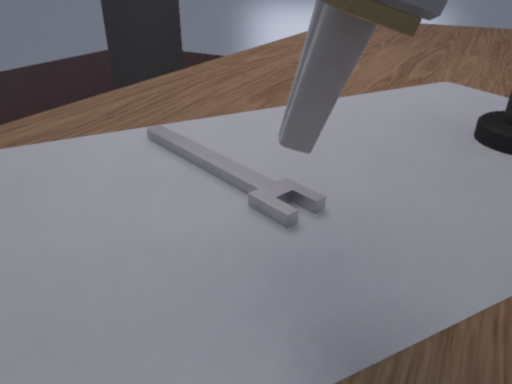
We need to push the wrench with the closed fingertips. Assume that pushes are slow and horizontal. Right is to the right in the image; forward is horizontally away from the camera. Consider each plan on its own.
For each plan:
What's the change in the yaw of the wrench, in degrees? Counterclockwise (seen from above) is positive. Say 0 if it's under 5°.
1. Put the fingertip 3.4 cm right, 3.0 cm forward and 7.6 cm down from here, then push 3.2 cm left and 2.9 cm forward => 0
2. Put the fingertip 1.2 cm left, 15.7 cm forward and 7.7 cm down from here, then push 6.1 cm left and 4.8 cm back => -26
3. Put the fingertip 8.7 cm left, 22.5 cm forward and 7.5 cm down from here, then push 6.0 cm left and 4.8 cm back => 25
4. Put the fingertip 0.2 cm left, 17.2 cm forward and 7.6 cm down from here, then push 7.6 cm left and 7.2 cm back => -27
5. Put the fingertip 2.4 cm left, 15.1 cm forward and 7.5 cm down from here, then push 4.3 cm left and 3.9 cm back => -22
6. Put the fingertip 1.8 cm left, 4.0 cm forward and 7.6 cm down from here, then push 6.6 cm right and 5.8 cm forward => 30
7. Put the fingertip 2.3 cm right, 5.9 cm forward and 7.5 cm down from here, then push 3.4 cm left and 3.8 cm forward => 0
